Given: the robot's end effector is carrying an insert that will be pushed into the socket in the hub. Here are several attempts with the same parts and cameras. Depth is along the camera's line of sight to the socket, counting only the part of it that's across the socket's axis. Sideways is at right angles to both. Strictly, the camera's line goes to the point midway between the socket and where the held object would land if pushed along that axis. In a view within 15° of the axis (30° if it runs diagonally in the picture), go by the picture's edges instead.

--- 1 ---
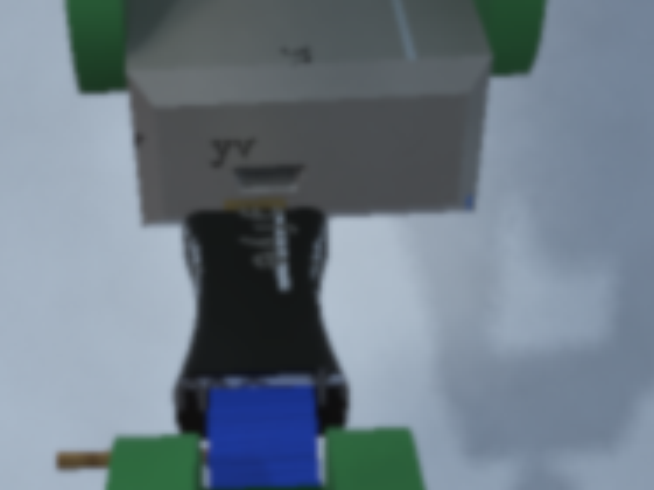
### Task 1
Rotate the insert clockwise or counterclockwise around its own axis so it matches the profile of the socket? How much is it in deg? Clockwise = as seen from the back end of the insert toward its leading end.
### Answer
0 degrees
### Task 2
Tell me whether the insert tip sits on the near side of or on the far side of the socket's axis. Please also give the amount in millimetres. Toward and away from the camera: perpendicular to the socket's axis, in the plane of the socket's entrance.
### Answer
0 mm
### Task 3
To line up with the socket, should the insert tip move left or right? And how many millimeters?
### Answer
1 mm right
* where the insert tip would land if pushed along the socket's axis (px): (252,182)

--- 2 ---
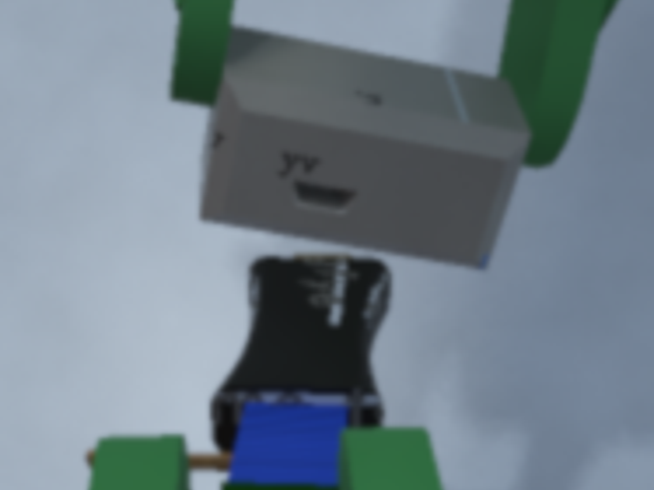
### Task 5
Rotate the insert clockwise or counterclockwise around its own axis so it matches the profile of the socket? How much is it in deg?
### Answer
13 degrees clockwise
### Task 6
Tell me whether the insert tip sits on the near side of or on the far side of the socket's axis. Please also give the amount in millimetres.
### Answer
2 mm to the near side
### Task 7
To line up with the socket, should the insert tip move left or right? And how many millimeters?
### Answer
1 mm right
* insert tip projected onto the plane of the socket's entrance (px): (313,175)

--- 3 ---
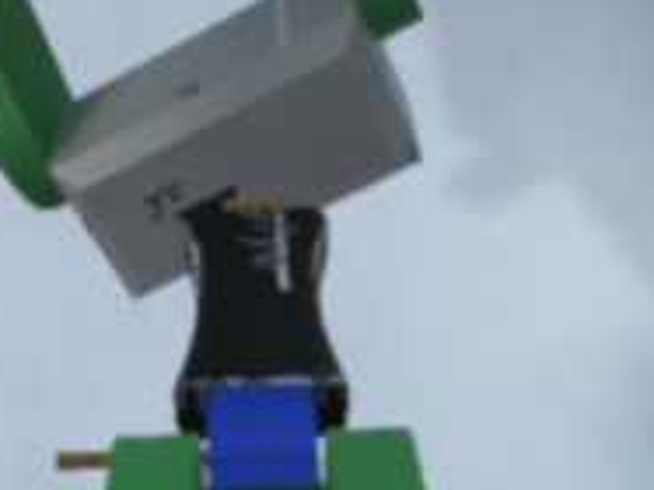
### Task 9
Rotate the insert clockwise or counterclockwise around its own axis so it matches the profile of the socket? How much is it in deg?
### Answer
26 degrees counterclockwise
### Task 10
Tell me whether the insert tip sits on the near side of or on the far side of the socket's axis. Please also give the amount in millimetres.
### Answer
4 mm to the near side
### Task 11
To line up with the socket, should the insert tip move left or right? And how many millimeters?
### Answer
4 mm left
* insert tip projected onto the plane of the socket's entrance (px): (253,172)

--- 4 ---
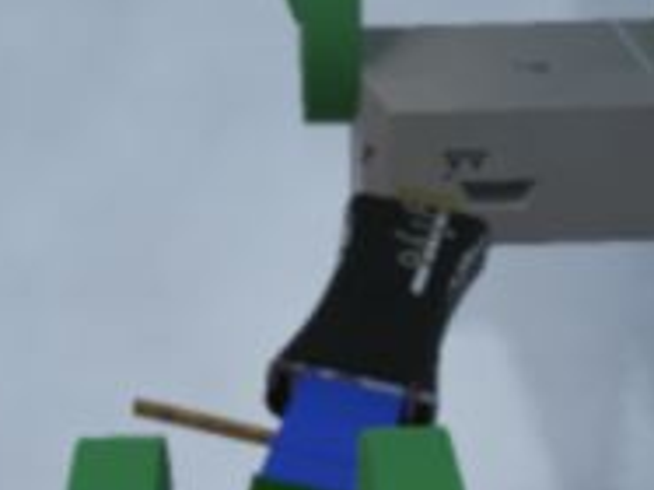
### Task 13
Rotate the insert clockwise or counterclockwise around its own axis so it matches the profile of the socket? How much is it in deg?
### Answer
7 degrees counterclockwise
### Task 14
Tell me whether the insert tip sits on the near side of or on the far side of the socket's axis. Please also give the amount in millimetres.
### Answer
2 mm to the near side
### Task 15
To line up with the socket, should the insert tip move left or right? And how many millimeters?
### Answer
5 mm right
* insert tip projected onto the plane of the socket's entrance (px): (427,193)
